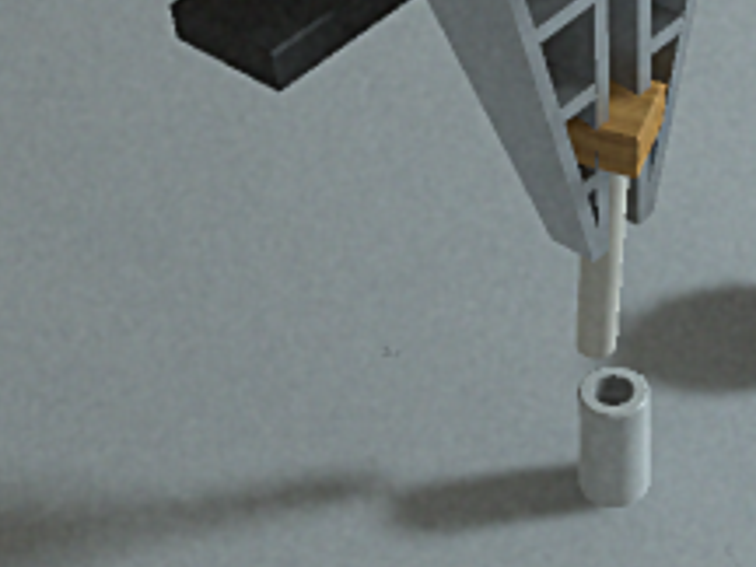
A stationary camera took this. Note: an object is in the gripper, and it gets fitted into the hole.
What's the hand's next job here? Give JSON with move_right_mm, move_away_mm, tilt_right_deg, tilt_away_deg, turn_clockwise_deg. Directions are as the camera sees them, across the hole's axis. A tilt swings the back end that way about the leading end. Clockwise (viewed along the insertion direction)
{"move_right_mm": 2.6, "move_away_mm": -6.1, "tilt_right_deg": -3, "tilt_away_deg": 5, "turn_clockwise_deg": 0}
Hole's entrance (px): (613, 390)
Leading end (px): (595, 342)
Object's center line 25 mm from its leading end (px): (602, 230)
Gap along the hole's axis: 4.0 mm
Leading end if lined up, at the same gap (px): (613, 371)
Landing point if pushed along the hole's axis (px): (596, 361)
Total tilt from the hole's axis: 6°
